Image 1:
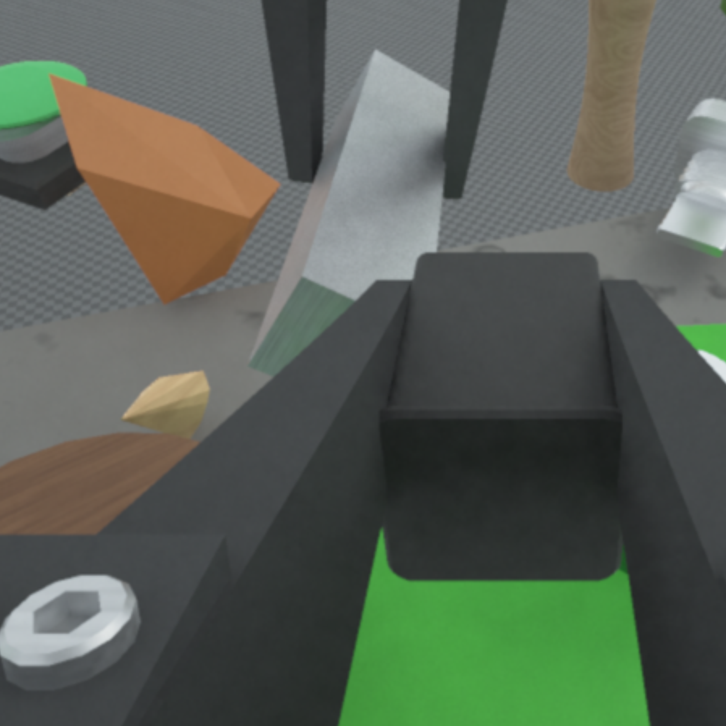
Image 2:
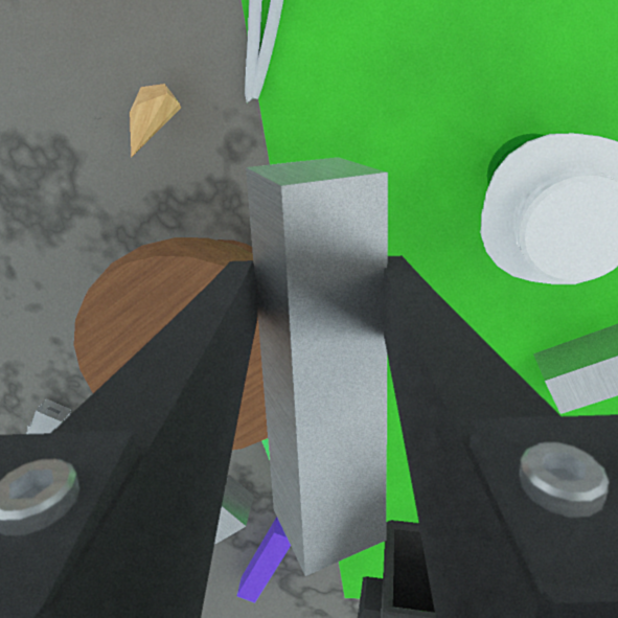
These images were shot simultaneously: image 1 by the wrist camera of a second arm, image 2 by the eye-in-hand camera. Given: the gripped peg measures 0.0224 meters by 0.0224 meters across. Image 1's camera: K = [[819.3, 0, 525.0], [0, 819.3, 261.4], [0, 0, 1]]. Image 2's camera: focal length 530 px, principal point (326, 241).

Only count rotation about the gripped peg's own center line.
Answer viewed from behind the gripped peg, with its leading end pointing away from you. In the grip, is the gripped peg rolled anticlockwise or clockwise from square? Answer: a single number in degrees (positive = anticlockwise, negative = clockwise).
25
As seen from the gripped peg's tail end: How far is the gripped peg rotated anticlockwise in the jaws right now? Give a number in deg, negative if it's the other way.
25
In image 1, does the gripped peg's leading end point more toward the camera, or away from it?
toward
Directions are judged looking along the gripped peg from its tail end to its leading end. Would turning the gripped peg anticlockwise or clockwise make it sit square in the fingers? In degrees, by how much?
clockwise, 25 degrees
